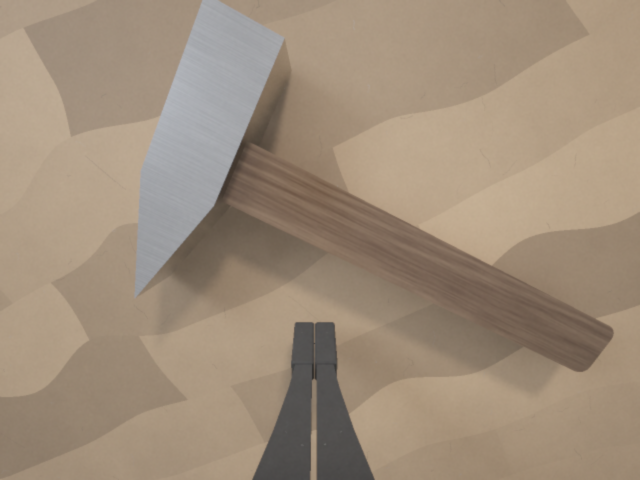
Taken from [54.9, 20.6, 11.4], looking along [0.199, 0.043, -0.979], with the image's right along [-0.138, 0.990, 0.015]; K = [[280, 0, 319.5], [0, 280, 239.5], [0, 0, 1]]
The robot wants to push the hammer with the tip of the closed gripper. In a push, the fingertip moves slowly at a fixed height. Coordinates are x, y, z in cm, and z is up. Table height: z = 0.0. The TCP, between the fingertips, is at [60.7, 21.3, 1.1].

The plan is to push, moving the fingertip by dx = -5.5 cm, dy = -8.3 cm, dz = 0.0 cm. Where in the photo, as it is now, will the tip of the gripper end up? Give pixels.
[104, 163]

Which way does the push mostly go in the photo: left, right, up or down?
left

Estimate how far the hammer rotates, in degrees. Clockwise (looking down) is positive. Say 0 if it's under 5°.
45

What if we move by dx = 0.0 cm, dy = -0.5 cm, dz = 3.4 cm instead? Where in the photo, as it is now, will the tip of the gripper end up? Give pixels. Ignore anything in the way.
[297, 389]

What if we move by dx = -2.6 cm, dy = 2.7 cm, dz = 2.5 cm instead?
[414, 306]

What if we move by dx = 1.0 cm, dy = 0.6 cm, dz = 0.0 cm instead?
[326, 354]
